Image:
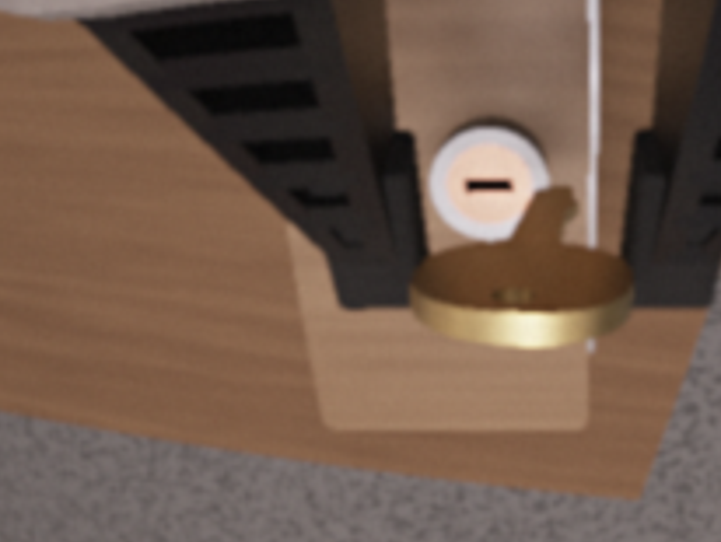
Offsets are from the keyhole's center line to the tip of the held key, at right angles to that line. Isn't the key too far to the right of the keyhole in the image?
Yes
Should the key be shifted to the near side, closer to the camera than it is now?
No
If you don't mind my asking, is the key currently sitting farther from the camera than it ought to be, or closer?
closer
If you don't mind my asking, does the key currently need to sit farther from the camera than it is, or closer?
farther
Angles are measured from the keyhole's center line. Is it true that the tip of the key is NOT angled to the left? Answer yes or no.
yes
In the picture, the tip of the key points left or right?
right
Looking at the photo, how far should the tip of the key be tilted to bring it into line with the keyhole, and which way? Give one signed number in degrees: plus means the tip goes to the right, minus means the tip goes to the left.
-7°
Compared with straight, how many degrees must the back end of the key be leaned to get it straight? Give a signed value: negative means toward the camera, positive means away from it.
+6°
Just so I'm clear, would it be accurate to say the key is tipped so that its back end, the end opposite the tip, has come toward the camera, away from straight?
Yes
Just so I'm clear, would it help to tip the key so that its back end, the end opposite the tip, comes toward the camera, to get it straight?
No
